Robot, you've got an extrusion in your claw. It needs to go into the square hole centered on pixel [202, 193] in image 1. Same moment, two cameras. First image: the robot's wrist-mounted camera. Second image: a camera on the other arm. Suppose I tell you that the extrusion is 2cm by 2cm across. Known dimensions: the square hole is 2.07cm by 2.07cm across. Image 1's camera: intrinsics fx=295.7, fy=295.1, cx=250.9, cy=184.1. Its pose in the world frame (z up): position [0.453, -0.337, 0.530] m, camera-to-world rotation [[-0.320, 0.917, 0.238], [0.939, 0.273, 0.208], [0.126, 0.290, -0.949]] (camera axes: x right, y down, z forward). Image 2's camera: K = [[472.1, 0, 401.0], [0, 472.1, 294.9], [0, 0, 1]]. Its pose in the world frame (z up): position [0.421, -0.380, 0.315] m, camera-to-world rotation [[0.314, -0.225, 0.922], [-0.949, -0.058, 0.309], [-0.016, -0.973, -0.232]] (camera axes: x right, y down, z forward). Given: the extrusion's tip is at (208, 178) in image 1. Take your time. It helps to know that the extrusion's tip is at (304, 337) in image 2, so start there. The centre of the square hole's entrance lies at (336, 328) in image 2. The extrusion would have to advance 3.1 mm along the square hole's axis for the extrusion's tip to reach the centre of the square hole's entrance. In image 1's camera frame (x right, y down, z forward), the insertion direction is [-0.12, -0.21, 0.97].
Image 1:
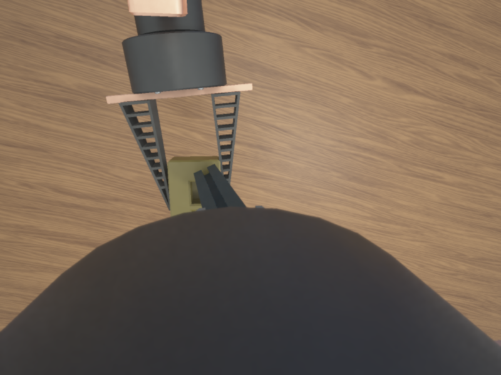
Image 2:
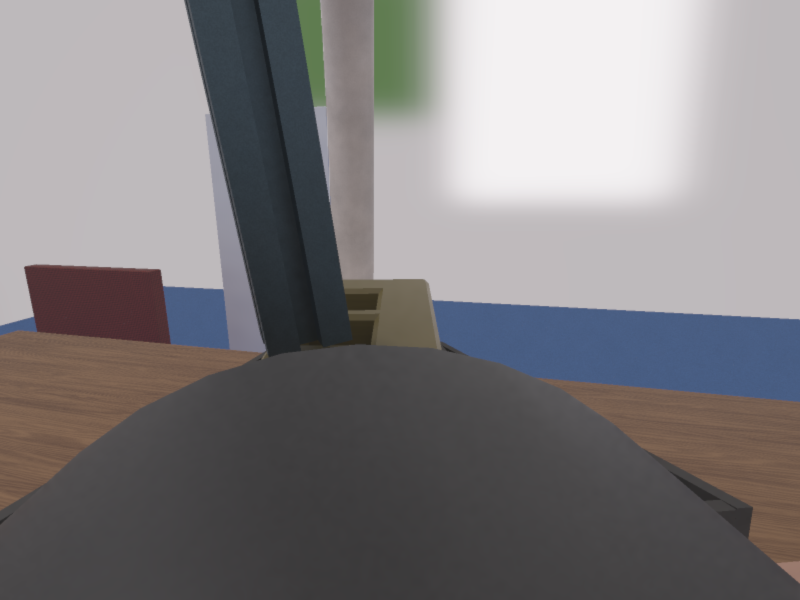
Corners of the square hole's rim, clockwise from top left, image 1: (190, 182), (213, 181), (214, 203), (191, 204)
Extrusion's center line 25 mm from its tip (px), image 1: (211, 184)
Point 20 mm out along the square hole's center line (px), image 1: (201, 198)
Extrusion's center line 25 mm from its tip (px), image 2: (285, 241)
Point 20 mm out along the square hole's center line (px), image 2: (332, 260)
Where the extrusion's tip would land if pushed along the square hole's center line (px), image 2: (305, 348)
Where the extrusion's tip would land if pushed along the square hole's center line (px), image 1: (208, 177)

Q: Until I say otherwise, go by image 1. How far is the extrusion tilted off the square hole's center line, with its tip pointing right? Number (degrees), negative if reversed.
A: -6.6

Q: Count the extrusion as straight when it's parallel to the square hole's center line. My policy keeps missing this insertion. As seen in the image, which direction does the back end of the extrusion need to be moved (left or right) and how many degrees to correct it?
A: Left, 6.6 degrees

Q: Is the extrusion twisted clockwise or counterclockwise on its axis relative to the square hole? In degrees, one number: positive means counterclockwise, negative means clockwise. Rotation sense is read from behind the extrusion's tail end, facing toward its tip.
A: 22.6

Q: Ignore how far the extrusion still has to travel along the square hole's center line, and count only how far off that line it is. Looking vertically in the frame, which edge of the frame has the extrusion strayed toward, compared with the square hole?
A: The top edge

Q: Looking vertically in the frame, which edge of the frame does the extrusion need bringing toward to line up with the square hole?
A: The bottom edge

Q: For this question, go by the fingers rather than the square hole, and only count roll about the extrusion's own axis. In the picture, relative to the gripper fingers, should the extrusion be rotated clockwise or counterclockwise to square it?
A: It should be rotated clockwise.

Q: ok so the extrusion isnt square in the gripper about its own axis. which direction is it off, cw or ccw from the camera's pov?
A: ccw

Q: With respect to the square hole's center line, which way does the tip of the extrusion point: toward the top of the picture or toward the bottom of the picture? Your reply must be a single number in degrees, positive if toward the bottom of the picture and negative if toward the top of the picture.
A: -0.5

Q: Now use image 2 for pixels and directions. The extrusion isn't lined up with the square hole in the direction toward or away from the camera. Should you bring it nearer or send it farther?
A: Farther

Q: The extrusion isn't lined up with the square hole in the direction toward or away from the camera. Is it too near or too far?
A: Too near
